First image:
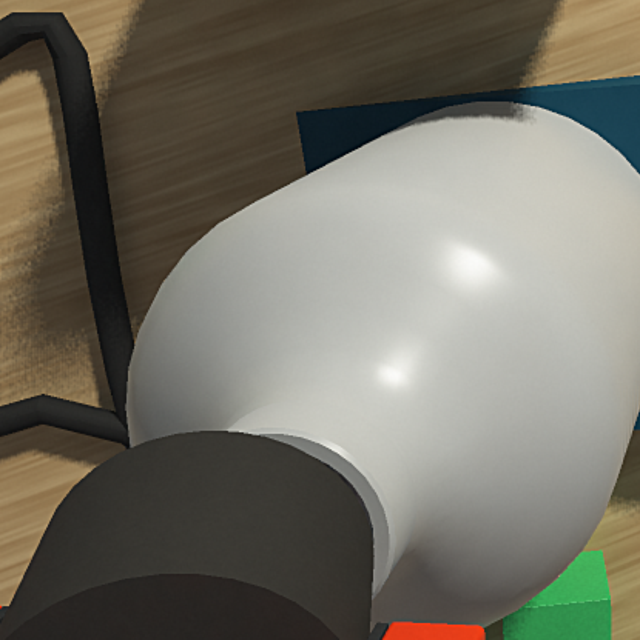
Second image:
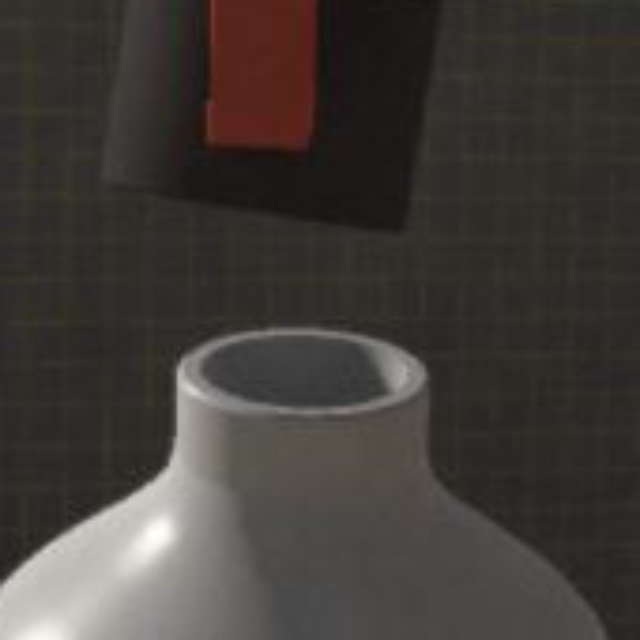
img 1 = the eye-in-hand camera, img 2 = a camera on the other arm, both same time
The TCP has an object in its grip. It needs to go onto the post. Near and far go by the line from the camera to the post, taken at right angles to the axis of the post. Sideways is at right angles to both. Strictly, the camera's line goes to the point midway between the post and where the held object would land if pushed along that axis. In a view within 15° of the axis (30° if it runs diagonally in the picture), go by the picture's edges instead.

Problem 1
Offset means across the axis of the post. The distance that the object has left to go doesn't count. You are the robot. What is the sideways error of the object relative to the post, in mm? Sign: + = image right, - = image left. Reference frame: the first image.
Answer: -3.6 mm

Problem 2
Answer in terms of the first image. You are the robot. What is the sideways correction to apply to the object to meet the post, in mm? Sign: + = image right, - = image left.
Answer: +3.6 mm

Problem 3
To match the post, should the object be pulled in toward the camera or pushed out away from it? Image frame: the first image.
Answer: Pushed out

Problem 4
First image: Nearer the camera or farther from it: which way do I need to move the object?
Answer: Farther from it.

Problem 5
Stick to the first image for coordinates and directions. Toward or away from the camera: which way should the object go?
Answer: Away from the camera

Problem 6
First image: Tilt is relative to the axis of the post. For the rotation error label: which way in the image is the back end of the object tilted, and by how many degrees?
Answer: Right, 17°

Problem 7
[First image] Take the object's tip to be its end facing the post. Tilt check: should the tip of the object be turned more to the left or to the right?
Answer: right

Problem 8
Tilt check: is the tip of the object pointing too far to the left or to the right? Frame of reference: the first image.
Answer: left
